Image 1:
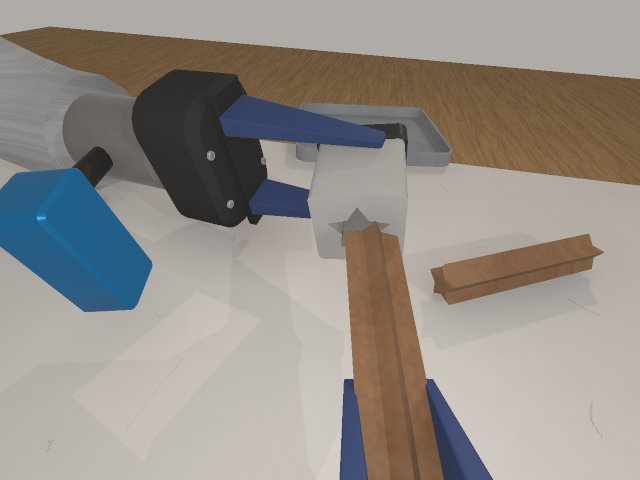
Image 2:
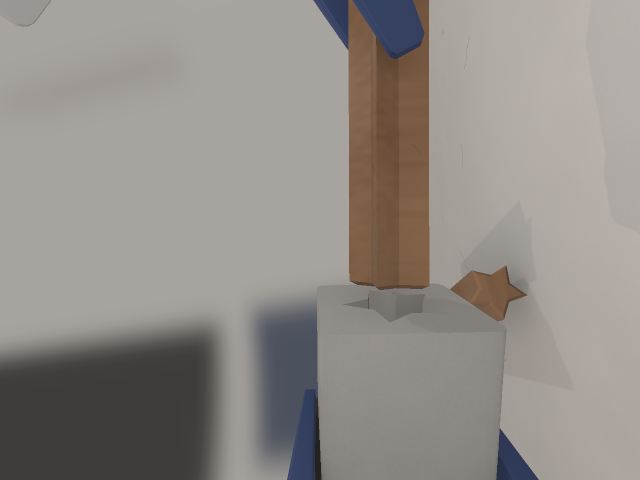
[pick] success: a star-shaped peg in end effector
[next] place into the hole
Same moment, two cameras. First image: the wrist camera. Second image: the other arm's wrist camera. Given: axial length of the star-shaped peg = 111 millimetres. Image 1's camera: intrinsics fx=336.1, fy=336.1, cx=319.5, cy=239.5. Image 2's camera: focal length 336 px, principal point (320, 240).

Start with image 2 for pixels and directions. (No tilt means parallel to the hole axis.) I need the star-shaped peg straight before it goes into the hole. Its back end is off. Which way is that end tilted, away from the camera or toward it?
Away from the camera.
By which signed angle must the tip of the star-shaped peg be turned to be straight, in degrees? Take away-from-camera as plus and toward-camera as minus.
+7°
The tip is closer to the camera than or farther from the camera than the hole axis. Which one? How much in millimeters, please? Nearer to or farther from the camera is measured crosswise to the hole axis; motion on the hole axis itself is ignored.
5 mm farther
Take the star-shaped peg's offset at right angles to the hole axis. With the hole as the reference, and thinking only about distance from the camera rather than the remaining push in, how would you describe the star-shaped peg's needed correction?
Closer to the camera
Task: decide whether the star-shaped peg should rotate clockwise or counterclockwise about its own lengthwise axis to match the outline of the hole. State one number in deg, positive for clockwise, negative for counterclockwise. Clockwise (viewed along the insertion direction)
-13
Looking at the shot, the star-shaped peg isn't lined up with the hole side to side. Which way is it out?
Left
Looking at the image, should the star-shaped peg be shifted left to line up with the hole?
No
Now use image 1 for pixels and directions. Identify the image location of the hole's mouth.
(358, 230)
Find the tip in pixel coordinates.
(369, 237)
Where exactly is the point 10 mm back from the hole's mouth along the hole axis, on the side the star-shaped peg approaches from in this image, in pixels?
(357, 248)
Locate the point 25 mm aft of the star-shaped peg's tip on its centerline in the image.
(375, 285)
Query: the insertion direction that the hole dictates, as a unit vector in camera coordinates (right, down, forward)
[0.13, -0.75, 0.64]
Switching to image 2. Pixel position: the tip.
(390, 285)
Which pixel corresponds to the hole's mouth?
(394, 303)
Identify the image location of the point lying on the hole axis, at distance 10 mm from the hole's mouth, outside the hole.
(394, 268)
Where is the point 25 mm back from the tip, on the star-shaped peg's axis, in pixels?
(390, 200)
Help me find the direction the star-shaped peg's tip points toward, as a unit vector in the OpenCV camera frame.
[0.00, 1.00, 0.01]
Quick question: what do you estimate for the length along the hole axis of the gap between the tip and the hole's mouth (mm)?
4
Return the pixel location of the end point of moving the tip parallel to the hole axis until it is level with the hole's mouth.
(390, 298)
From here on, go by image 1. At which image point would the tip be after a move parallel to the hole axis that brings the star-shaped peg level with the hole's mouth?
(369, 231)
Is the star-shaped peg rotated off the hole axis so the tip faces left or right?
left
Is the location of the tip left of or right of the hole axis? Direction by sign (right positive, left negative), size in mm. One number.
5
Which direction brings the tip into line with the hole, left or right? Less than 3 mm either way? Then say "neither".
left
